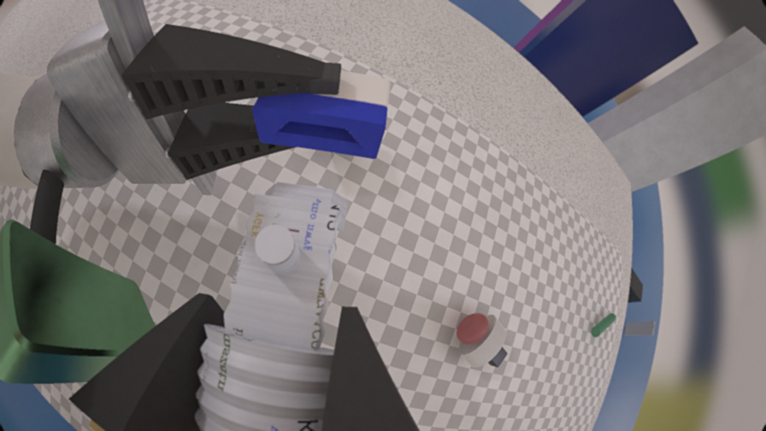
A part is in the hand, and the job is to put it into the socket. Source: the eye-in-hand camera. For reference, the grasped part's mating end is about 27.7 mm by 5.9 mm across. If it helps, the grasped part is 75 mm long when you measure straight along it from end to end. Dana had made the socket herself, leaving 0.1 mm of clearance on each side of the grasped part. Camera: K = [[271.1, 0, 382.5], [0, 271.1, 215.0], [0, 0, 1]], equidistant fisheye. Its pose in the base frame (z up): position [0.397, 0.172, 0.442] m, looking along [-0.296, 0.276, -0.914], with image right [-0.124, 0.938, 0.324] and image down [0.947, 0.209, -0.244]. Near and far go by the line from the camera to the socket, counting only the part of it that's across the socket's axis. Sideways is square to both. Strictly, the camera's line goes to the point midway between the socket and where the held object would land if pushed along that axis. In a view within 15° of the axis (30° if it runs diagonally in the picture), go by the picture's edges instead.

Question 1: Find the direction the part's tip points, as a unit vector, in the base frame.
[-0.99, 0.02, -0.15]

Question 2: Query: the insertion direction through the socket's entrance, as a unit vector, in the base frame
[-0.99, 0.00, -0.15]

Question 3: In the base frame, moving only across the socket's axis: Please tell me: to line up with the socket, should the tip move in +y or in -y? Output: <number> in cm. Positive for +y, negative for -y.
-0.1

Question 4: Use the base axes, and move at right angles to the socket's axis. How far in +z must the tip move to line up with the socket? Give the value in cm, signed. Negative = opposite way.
0.8

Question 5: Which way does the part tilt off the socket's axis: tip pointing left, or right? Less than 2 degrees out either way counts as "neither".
neither

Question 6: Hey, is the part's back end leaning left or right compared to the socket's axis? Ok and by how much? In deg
left, 1 degree

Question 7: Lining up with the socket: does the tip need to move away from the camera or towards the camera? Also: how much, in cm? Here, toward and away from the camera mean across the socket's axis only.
towards, 0.8 cm

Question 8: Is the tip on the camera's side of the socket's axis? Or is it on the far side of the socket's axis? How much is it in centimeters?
far side, 0.8 cm

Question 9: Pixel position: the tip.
(305, 190)

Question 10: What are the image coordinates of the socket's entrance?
(316, 133)

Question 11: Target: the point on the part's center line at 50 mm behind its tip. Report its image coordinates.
(272, 356)

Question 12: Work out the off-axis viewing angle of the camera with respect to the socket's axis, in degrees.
50 degrees

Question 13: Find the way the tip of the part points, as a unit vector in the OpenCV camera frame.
[0.09, -0.90, 0.43]

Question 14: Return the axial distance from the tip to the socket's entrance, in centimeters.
1.7 cm

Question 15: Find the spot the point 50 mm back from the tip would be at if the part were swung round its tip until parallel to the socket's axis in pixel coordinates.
(276, 357)

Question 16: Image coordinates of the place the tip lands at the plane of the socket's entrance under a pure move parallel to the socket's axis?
(315, 148)
